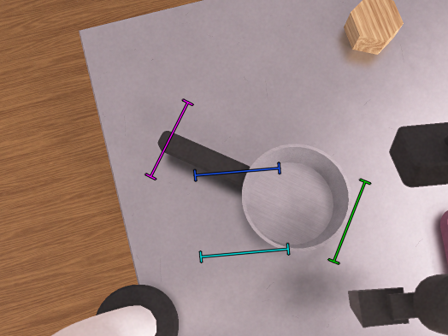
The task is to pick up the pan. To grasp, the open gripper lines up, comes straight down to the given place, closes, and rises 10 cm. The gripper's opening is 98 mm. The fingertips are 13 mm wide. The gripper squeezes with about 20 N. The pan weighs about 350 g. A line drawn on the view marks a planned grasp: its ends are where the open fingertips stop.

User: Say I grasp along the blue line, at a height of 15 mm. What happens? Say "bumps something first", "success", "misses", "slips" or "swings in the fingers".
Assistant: swings in the fingers
